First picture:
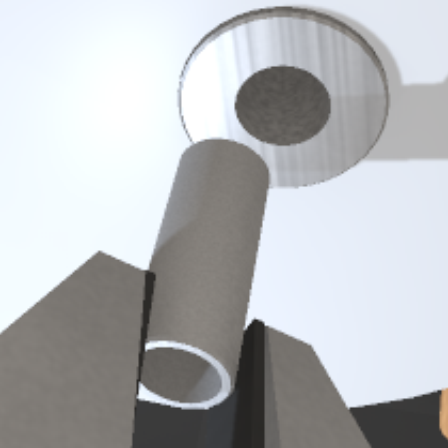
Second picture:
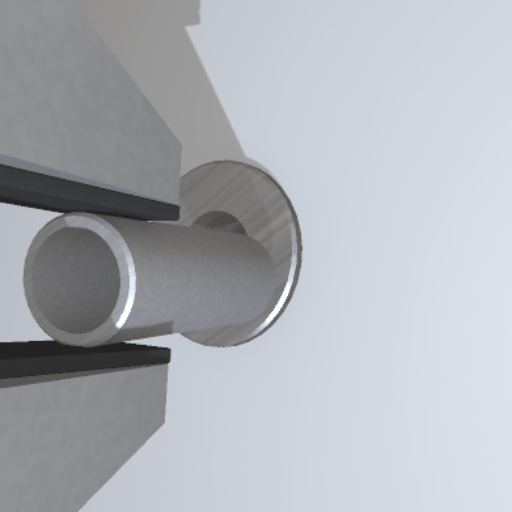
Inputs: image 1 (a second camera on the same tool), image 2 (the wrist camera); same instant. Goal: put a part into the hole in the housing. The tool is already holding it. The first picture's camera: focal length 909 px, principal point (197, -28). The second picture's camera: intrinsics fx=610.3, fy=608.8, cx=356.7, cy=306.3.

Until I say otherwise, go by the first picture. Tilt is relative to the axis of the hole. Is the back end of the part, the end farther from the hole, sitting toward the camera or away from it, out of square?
Away from it
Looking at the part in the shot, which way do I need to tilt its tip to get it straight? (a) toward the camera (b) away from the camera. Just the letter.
b
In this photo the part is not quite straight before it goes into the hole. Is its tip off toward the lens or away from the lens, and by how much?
Toward the lens, 6.7°
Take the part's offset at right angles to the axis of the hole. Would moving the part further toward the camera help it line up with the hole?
Yes
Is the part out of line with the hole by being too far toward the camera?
No
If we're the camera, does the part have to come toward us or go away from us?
toward us
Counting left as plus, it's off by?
5.9 mm
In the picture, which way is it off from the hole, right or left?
left
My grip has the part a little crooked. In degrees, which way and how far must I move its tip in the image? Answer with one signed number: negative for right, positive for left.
7.1°
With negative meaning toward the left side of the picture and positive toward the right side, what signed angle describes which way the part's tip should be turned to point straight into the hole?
-7.1°
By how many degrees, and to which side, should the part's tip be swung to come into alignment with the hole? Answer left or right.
7.1 degrees, left
